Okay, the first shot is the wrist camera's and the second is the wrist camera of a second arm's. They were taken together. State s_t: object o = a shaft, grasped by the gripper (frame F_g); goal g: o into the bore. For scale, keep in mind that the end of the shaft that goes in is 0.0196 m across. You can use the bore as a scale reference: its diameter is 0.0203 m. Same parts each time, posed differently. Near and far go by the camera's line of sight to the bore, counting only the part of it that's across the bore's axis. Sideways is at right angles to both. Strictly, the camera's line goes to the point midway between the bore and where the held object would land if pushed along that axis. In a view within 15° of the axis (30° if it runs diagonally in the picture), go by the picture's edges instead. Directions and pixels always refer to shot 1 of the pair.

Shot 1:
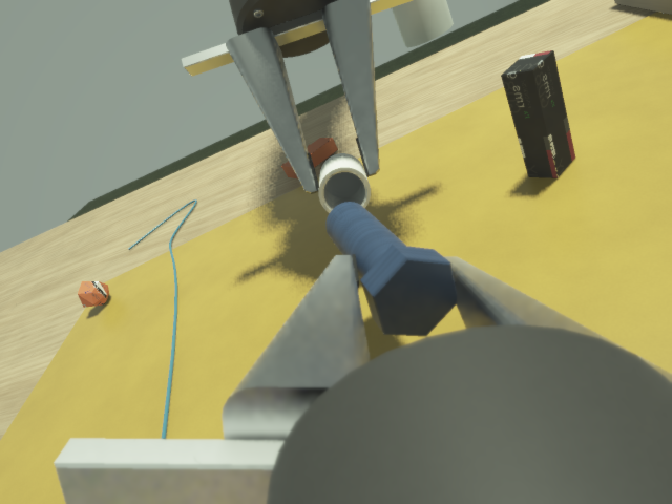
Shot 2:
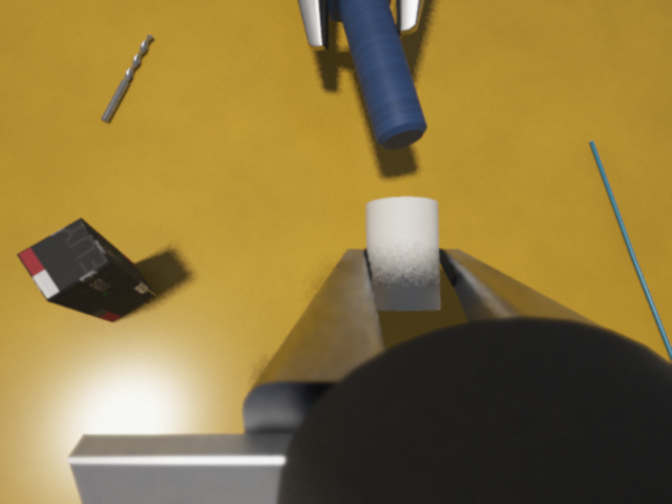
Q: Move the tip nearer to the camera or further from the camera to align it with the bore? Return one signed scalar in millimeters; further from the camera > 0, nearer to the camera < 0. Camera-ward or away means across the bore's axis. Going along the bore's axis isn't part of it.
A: -6.0

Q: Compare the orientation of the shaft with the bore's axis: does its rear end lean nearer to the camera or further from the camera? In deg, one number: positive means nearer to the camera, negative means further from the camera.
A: -3

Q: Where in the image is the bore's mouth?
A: (344, 193)

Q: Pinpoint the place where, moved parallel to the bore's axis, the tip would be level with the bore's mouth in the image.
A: (344, 205)

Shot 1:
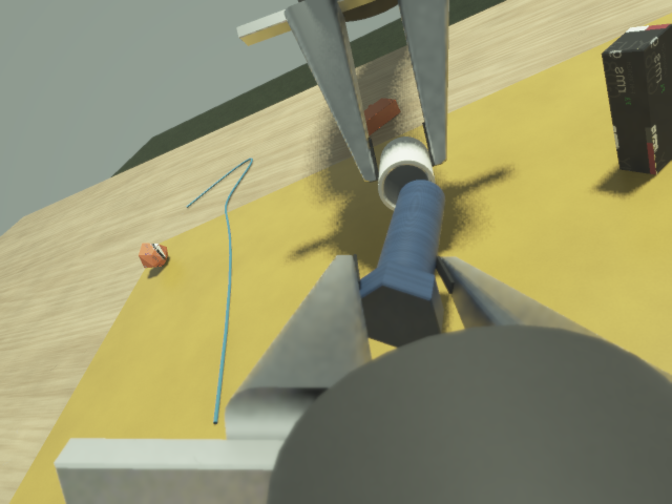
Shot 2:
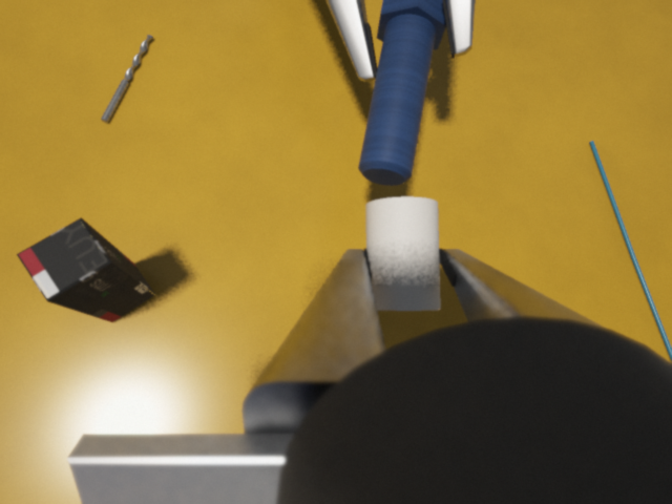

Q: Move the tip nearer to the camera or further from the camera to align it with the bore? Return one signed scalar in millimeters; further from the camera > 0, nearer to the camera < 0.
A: -1.4

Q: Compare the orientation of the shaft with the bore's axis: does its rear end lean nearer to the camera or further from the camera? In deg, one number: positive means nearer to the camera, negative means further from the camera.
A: -7

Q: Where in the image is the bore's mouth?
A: (406, 187)

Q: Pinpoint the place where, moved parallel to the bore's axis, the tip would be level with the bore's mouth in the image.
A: (420, 188)

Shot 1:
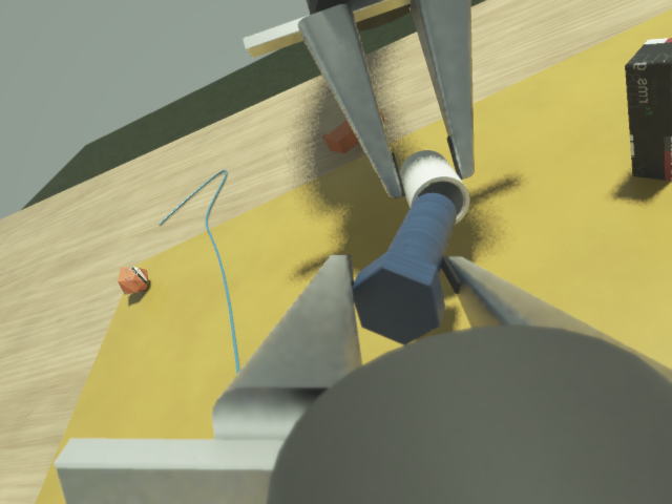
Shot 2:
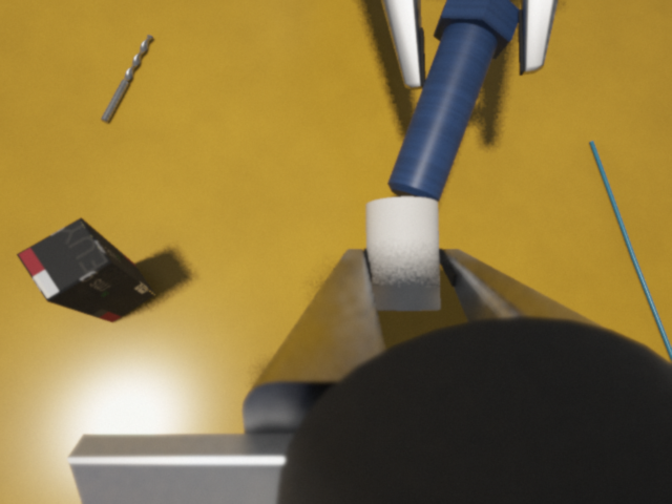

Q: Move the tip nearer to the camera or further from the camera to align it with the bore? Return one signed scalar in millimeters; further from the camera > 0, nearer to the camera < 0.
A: -0.7

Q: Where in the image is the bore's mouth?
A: (440, 204)

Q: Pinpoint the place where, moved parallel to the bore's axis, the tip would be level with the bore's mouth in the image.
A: (432, 209)

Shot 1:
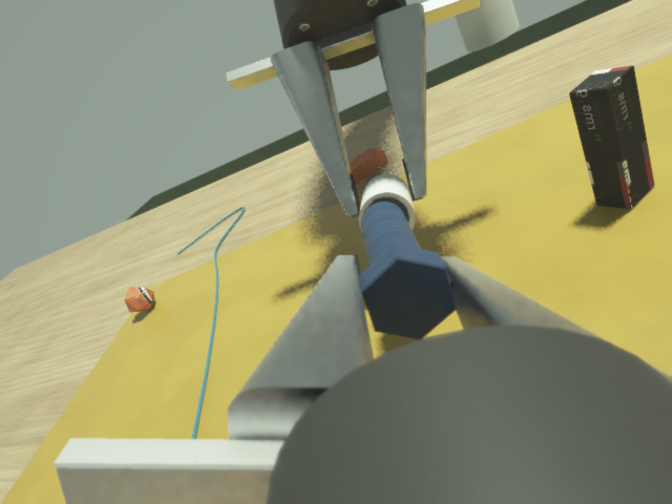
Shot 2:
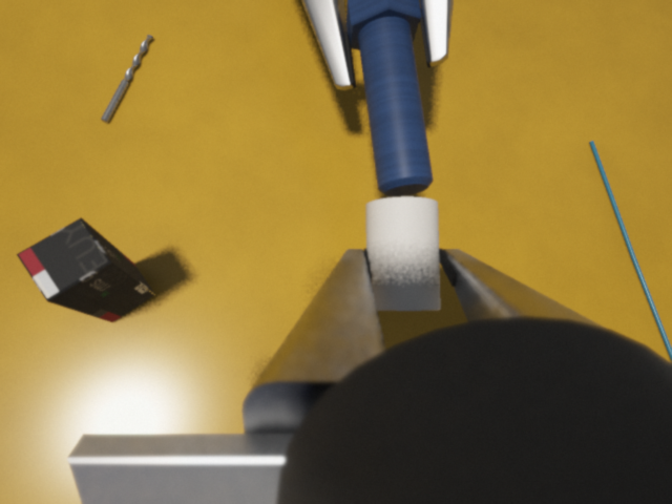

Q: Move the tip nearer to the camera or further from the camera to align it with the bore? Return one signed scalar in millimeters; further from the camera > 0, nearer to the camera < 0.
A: 0.5

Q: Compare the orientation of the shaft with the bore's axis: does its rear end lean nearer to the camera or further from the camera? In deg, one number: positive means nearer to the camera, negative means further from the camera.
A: -1

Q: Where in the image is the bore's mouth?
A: (386, 219)

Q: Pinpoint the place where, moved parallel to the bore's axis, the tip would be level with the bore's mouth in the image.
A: (382, 218)
